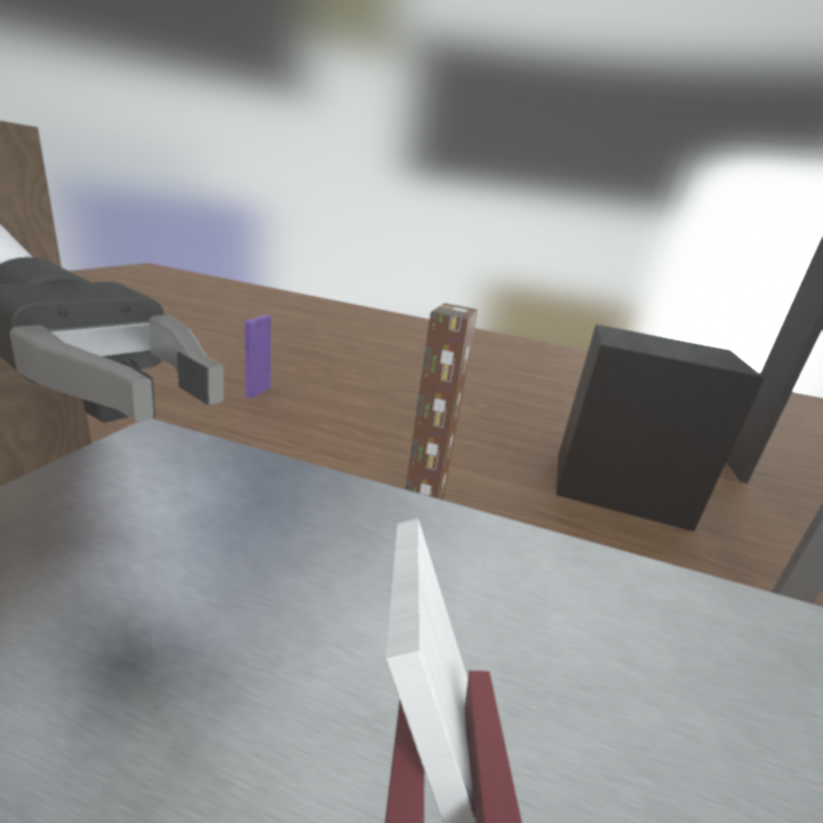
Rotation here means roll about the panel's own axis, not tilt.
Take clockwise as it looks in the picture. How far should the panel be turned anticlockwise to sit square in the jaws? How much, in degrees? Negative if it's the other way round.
-19
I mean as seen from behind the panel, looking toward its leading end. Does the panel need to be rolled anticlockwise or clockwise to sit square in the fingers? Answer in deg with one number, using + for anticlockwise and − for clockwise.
-19
